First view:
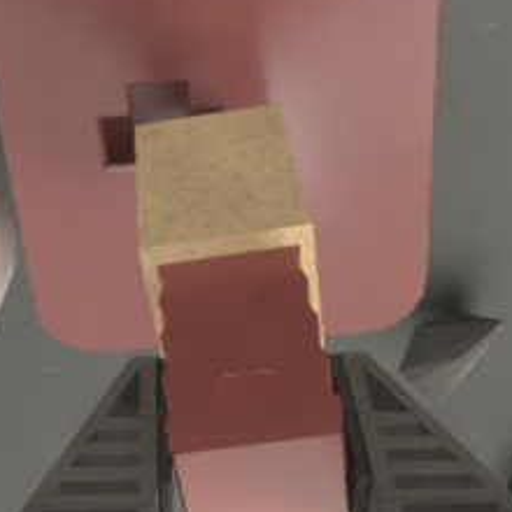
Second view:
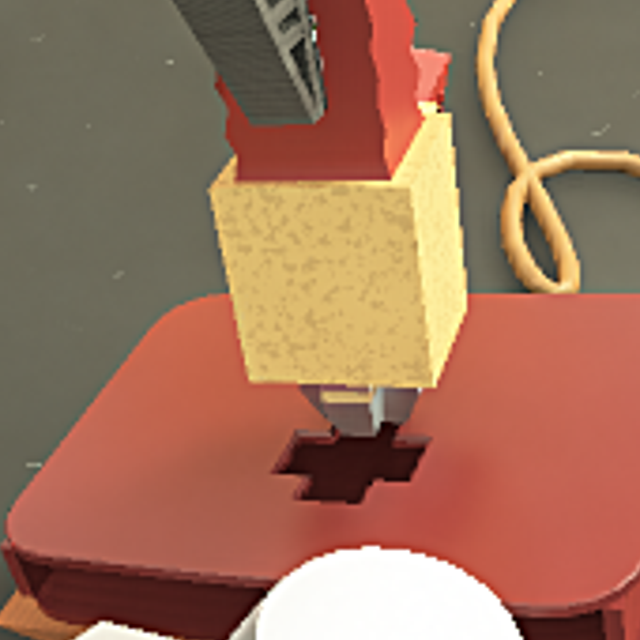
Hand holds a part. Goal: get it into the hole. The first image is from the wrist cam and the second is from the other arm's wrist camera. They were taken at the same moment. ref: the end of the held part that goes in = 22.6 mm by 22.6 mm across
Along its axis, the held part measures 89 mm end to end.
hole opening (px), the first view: (164, 140)
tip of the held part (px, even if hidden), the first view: (210, 146)
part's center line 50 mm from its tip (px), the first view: (235, 307)
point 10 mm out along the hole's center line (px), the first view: (165, 163)
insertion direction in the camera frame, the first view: [0.01, -0.48, 0.87]
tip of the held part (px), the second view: (369, 411)
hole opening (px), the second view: (350, 454)
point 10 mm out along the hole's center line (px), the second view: (340, 410)
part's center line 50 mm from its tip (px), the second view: (333, 164)
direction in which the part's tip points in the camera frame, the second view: [0.18, 0.79, 0.59]
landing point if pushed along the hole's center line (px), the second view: (372, 424)
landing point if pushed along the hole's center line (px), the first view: (210, 140)
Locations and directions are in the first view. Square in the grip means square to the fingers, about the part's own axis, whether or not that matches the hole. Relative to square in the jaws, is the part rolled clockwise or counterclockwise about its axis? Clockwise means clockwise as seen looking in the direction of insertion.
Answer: counterclockwise
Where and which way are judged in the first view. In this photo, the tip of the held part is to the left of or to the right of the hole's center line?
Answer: right
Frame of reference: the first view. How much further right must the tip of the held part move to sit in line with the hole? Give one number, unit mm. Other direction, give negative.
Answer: -9.7
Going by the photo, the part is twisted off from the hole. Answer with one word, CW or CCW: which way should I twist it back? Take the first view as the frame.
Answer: CW
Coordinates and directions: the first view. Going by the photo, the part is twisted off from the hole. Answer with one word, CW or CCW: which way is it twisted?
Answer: CCW
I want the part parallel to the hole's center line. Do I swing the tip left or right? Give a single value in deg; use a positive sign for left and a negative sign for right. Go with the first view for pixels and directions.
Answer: -1
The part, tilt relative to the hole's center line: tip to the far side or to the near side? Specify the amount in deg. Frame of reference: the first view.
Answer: near side, 3°
